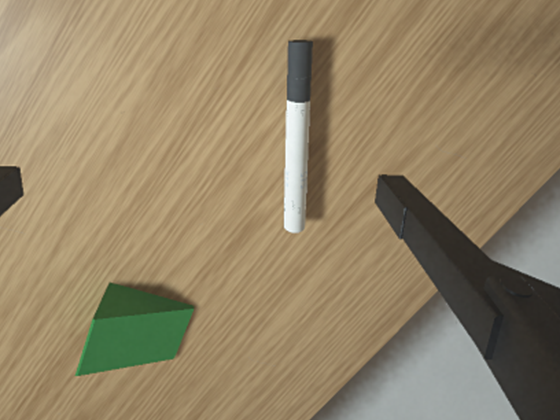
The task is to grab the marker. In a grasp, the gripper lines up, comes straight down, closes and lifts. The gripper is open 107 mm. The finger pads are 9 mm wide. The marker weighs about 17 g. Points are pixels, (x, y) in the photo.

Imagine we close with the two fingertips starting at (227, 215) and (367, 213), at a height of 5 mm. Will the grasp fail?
No
